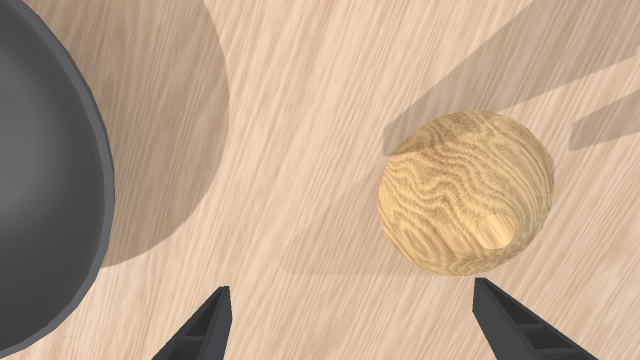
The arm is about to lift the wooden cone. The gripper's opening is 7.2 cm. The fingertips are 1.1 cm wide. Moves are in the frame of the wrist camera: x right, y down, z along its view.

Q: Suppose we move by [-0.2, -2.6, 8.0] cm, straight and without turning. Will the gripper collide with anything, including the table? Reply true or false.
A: true

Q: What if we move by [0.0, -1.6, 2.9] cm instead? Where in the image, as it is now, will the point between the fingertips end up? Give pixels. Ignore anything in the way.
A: [347, 233]

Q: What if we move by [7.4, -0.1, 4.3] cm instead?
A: [535, 268]

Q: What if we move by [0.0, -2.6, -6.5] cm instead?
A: [380, 240]

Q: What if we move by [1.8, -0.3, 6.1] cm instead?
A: [385, 255]

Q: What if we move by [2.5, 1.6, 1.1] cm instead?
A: [427, 340]

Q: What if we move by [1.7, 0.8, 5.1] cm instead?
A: [386, 286]

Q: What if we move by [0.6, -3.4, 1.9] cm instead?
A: [366, 183]
